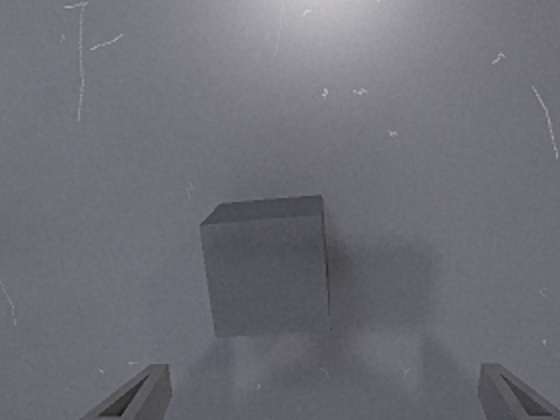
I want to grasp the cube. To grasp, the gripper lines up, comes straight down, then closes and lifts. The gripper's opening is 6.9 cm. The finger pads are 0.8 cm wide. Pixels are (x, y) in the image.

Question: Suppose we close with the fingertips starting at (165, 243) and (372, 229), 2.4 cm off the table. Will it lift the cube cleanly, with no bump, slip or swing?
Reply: Yes.
